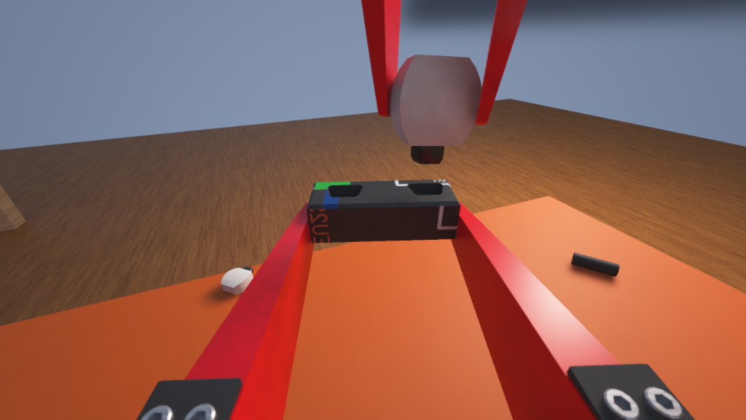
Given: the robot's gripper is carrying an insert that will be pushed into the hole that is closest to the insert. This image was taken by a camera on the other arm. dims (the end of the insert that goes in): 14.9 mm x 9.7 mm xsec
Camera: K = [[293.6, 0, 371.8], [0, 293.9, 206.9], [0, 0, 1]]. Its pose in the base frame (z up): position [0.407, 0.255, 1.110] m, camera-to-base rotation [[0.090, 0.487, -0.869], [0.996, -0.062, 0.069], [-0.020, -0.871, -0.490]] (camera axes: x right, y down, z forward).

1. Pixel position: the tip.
[427, 162]
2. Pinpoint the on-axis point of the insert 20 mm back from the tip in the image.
[432, 117]
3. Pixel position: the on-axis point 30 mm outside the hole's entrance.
[432, 126]
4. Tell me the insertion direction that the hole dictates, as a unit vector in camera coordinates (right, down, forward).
[0.01, 0.85, 0.53]
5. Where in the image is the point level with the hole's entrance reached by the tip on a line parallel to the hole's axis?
[425, 187]
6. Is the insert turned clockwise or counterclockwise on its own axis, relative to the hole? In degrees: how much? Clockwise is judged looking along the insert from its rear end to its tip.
8.3 deg counterclockwise
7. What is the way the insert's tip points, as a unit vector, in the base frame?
[0.16, -0.06, -0.99]
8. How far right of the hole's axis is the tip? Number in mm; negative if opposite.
-0.5
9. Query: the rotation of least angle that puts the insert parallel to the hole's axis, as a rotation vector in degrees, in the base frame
[3, 12, 0]
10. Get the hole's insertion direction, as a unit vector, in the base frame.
[-0.04, 0.00, -1.00]
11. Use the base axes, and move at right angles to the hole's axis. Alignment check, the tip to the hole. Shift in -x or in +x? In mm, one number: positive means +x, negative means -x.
1.7
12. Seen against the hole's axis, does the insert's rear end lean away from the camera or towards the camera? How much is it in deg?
11.9 deg away
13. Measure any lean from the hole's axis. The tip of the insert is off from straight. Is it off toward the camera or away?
toward
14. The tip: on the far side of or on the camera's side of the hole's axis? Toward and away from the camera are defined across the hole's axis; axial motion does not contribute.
Far side
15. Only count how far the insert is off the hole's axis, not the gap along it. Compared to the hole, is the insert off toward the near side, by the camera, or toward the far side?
Toward the far side, 1.6 mm.
